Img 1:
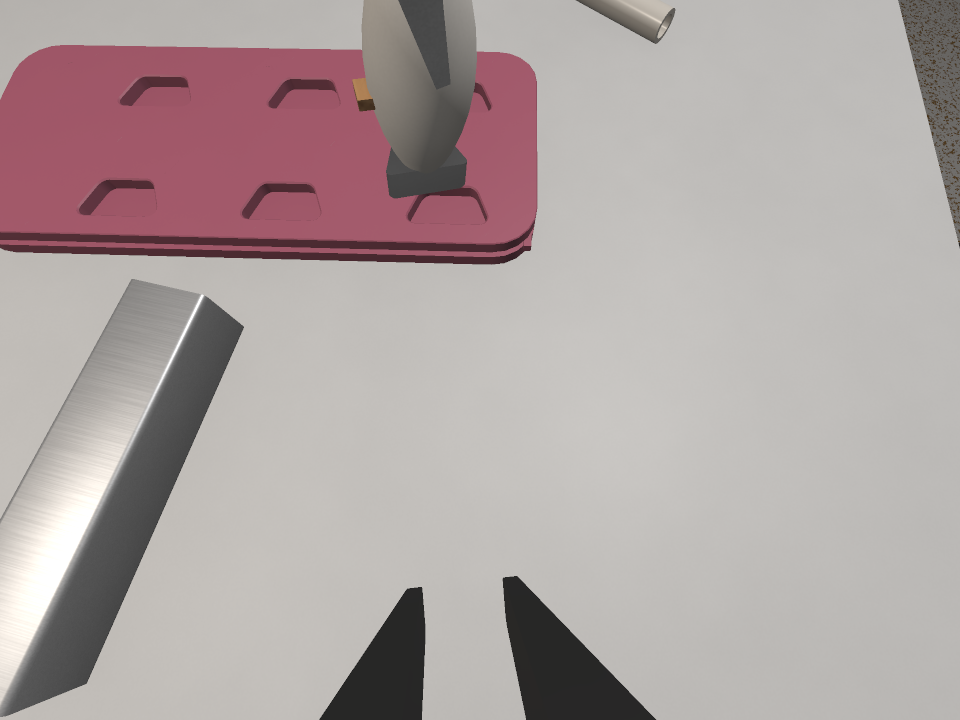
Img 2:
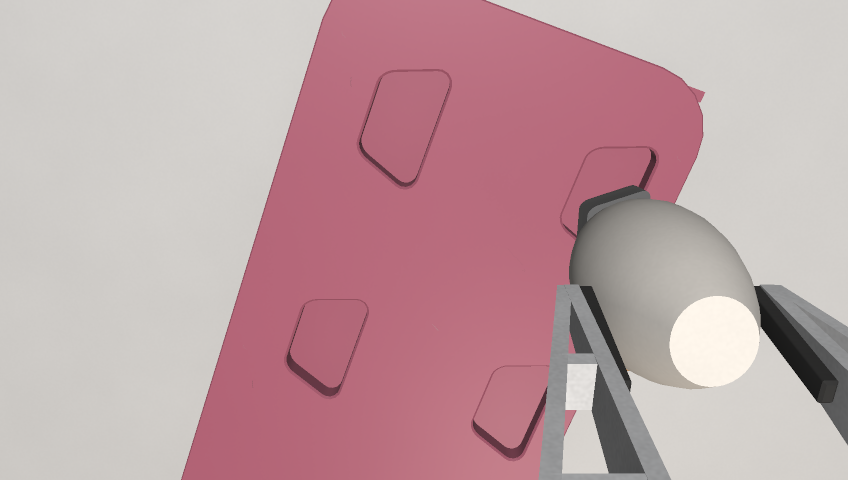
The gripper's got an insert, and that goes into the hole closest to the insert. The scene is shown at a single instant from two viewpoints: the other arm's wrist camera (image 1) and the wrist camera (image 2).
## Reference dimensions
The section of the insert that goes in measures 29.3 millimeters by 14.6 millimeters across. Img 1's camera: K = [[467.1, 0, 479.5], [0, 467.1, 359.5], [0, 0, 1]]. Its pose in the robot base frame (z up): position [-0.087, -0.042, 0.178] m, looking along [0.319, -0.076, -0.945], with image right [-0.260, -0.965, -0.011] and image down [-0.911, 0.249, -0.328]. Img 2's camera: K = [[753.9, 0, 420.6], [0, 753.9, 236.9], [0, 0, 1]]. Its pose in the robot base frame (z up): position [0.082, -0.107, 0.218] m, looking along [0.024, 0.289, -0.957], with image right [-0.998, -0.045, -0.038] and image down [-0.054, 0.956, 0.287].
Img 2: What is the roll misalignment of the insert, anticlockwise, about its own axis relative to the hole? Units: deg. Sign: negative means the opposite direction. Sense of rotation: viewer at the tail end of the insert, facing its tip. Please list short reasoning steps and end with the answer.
Across its tip, its midline runs from [599, 291] to [608, 187]
Matched to the hole, that would run from [584, 287] to [624, 190]
So it's rolled about 18° anticlockwise
Answer: 18

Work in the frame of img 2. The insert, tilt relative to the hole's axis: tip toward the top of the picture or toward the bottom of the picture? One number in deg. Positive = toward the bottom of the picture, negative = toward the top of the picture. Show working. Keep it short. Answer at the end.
Tip at [604, 240]
50 mm back along its center line: [657, 289]
If it were straight, that would be at [654, 314]
The difference has a component of 25.2 px toward the top of the picture
At about 4.85 px/mm, that's 25.2 / 4.85 = 5.2 mm
Its tail end leans asin(5.2 / 50) = 6° that way, so its tip points toward the bottom of the picture
Answer: 6

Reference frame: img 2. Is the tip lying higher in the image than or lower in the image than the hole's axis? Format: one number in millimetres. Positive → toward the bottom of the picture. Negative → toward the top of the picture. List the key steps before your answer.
Tip at [604, 240], hole at [605, 197]
Gap along the axis ≈ 15.0 mm
Pushed straight in, it lands at [593, 224]
Its miss has a component of 26.6 px toward the bottom of the picture
Scale that way ≈ 3.53 px/mm
Offset = 26.6 / 3.53 = 7.5 mm
Answer: 7.5

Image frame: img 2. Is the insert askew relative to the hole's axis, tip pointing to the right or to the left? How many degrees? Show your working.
Tip at [604, 240]
50 mm back along its center line: [657, 289]
If it were straight, that would be at [654, 314]
The difference has a component of 1.3 px to the right
At about 5.23 px/mm, that's 1.3 / 5.23 = 0.2 mm
Its tail end leans asin(0.2 / 50) = 0° that way
Answer: 0 deg

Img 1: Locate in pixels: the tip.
[424, 178]

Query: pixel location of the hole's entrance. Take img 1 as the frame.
[447, 204]

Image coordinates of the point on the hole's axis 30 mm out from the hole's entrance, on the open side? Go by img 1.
[441, 149]

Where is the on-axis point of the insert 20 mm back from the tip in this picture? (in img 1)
[422, 137]

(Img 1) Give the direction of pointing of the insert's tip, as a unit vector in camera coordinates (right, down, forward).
[-0.09, 0.35, 0.93]

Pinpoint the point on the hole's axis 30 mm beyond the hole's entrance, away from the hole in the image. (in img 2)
[630, 228]

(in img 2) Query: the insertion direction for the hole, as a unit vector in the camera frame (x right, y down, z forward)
[0.04, -0.29, 0.96]

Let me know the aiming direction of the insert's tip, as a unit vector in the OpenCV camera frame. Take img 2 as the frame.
[0.03, -0.19, 0.98]

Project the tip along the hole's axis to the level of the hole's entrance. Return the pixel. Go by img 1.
[428, 204]

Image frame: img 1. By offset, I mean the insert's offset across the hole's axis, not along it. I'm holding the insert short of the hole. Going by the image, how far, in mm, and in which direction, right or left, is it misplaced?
7.9 mm, left

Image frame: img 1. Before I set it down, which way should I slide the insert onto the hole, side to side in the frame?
Right
